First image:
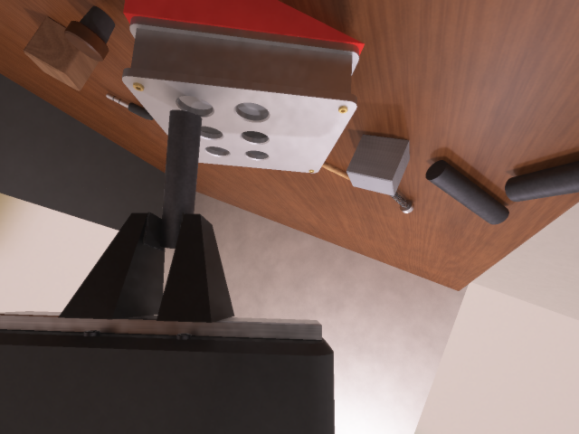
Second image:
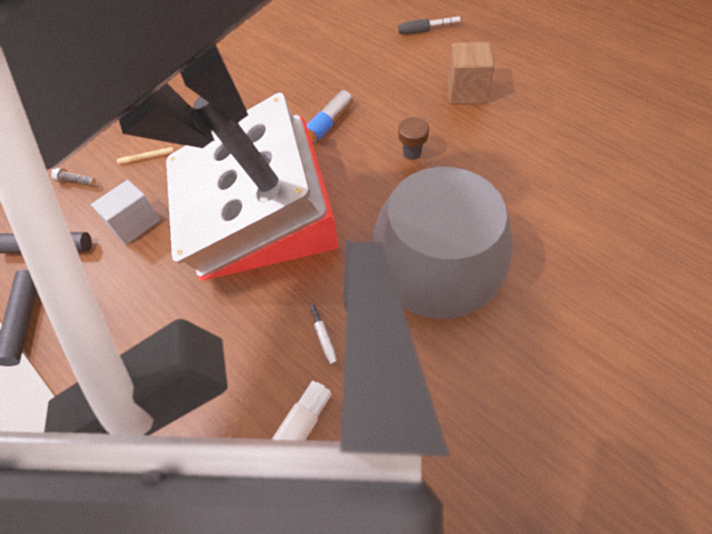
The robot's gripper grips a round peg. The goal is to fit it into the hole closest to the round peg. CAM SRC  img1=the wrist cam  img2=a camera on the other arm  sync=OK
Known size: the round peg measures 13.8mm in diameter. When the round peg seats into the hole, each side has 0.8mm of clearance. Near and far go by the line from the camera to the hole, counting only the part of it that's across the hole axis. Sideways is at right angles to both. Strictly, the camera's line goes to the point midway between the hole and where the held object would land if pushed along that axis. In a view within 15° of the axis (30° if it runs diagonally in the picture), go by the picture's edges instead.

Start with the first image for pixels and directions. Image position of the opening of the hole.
[195, 107]

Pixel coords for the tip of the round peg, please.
[186, 115]

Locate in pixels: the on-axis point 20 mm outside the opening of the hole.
[190, 148]

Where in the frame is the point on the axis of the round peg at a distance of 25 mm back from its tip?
[181, 170]

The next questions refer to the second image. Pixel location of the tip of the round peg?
[268, 183]

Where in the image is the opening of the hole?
[267, 190]

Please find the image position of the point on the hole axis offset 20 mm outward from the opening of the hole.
[248, 171]

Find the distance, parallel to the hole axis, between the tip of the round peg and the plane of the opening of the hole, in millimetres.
4.2 mm

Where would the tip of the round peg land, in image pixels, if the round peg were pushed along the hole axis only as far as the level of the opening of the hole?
[272, 187]

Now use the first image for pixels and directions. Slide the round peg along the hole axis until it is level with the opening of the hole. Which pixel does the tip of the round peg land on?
[187, 107]

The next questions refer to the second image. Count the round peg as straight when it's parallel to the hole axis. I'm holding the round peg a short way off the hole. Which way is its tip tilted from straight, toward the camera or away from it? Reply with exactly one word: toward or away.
toward

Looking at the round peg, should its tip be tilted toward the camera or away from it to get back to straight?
away

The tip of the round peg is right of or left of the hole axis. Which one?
right

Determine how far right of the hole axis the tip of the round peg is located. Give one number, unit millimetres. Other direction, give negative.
3.8

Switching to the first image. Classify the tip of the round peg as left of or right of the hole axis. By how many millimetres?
3.5 mm left

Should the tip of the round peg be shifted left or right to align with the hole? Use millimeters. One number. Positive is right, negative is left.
3.5

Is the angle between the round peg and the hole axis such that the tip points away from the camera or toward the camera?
toward
